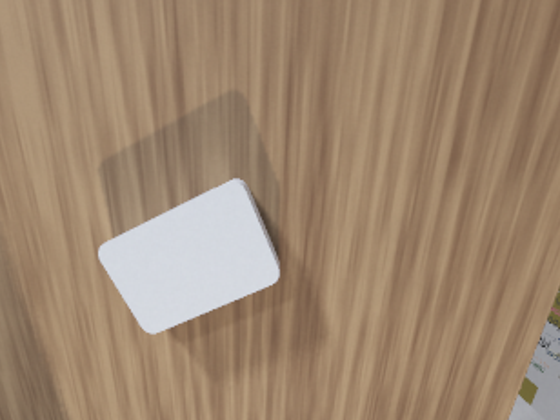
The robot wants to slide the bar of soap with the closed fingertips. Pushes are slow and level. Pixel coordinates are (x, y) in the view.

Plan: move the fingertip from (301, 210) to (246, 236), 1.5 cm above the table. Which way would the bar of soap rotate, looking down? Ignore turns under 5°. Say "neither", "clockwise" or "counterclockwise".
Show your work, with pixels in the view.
In the view, it goes mostly left.
The center of mass is at (193, 259).
The push's line passes through the center of mass.
Pushing left, through the center of mass, slides it with almost no turn.
Answer: neither
